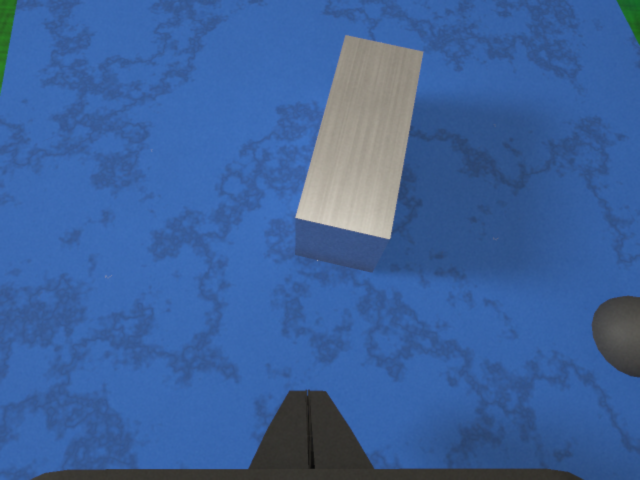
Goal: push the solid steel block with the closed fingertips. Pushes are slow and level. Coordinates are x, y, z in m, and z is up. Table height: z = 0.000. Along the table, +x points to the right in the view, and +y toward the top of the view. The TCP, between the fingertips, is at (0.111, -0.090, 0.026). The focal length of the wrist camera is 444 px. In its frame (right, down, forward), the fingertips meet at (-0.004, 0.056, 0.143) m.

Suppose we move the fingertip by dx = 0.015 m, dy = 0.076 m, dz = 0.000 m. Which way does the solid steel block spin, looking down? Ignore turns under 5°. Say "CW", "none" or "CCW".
none
